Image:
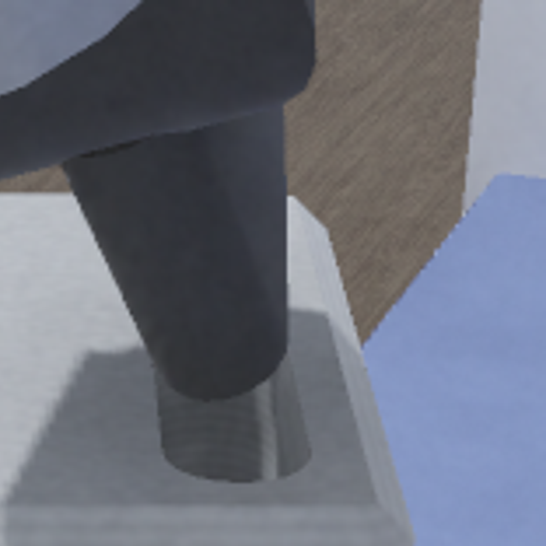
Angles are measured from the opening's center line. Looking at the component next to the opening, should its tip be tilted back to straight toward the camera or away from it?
Its tip should be tilted back toward the camera.
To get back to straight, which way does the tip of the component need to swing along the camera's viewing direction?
Toward the camera
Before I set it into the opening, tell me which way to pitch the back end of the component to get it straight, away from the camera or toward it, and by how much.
Away from the camera by 24°
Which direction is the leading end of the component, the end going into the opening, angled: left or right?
right
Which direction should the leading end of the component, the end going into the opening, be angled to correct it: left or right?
left
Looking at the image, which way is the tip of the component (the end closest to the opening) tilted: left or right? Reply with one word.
right
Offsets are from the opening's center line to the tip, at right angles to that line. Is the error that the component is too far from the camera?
Yes
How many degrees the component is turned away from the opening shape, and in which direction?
7° clockwise
